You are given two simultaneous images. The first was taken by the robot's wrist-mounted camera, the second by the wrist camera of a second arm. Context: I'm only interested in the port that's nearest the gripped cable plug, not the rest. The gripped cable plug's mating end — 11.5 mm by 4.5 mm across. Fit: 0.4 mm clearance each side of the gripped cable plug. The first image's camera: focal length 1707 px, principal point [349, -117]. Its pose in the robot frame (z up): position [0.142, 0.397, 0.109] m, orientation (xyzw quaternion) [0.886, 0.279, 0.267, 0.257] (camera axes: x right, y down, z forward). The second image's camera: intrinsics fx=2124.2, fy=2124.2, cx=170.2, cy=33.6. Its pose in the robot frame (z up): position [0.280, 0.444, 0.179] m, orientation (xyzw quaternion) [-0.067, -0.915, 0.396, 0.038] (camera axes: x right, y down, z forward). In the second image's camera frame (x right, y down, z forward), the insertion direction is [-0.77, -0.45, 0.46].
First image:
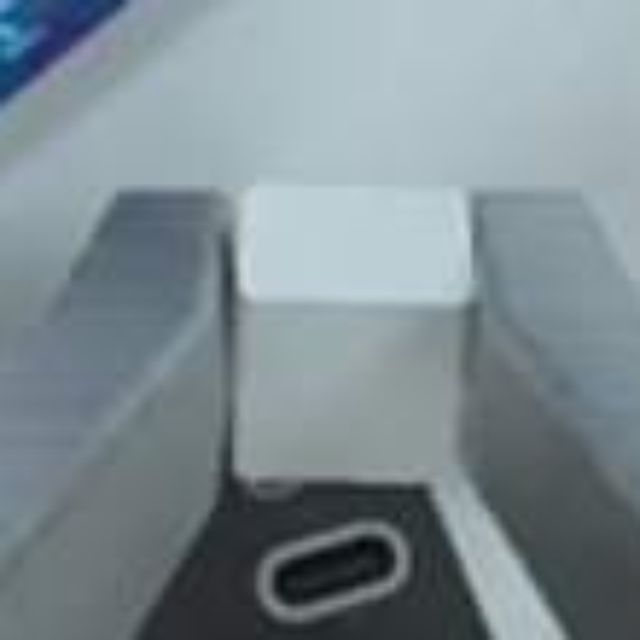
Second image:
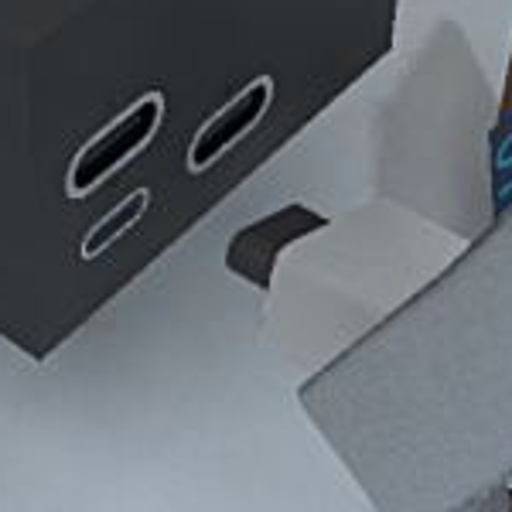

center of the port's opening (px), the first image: [333, 570]
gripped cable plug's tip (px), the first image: [336, 464]
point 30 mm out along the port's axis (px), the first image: [336, 380]
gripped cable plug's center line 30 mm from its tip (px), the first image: [353, 267]
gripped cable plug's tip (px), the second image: [262, 235]
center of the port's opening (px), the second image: [115, 144]
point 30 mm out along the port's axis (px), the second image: [367, 302]
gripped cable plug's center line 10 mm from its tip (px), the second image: [349, 283]
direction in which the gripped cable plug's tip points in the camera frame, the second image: [-0.76, -0.39, 0.52]
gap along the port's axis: 18 mm
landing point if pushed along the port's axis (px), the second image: [115, 142]
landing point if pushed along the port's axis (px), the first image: [334, 572]

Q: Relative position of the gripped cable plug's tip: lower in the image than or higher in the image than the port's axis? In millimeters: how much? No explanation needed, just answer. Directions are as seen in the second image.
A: 0 mm

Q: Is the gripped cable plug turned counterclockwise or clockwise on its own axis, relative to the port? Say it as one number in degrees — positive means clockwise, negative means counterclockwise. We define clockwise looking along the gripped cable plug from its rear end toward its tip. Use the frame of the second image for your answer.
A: 19

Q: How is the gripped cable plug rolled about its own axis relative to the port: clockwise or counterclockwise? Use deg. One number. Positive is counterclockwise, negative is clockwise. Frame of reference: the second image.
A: -19

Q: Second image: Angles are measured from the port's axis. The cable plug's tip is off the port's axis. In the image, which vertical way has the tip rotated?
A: Down

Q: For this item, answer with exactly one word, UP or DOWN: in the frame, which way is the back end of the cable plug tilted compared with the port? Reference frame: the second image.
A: UP

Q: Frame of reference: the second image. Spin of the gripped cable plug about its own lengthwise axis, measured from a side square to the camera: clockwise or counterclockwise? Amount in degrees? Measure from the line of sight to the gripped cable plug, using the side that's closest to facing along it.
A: counterclockwise, 34°

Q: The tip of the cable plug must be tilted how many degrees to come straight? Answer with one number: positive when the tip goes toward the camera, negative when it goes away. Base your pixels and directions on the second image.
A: +4°

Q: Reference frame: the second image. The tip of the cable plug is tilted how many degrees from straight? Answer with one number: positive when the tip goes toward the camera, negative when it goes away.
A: -4°

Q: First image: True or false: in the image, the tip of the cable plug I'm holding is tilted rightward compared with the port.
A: False

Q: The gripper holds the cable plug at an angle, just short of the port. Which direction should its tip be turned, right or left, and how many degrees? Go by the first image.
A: Right, 2 degrees

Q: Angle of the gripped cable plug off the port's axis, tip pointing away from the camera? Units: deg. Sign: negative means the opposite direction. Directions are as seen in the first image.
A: 4

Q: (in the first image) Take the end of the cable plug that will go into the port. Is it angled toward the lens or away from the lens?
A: Away from the lens

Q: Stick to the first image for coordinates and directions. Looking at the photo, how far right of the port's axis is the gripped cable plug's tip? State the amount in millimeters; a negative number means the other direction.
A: 0
